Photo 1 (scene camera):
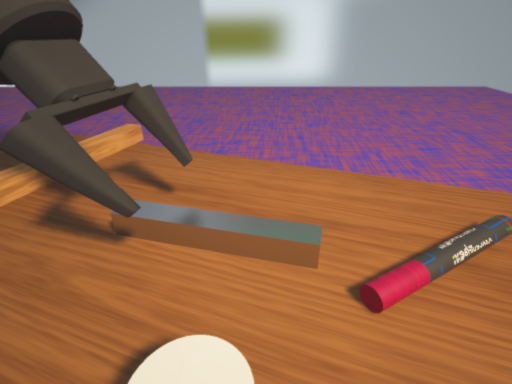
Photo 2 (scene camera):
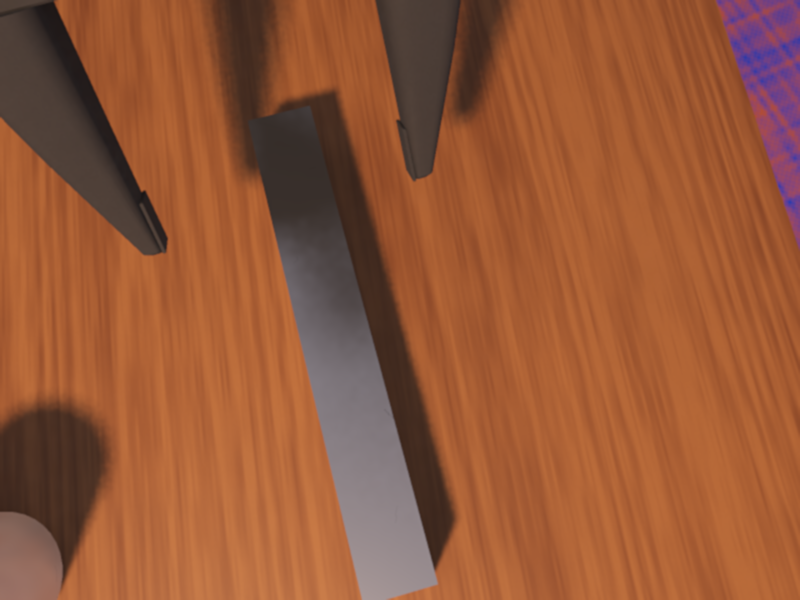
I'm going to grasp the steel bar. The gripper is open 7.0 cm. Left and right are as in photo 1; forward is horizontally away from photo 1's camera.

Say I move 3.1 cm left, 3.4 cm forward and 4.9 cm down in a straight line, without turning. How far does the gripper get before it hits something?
About 6.0 cm
